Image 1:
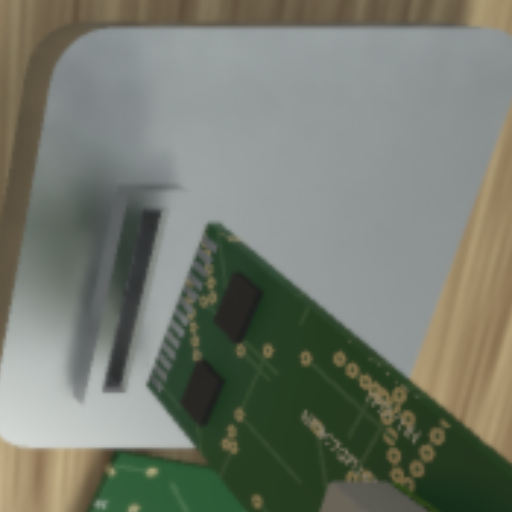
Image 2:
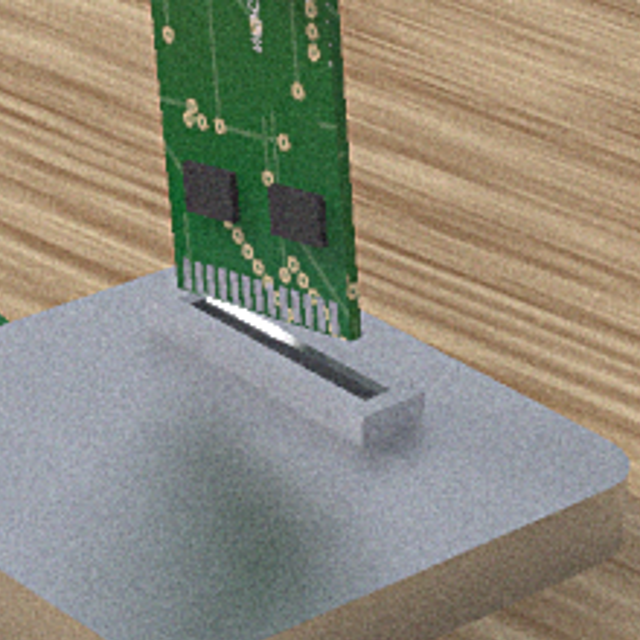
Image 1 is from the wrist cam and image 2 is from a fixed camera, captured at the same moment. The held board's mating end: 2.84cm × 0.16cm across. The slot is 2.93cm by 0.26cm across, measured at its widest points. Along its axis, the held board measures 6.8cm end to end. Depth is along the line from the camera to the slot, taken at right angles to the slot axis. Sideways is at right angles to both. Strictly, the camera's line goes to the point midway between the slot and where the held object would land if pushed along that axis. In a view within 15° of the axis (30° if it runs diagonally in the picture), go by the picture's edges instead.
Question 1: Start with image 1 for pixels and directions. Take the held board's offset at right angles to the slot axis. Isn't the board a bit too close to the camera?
No

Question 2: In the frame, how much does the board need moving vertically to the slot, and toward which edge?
3.2 mm, toward the bottom edge

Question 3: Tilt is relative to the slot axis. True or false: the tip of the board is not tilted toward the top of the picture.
False
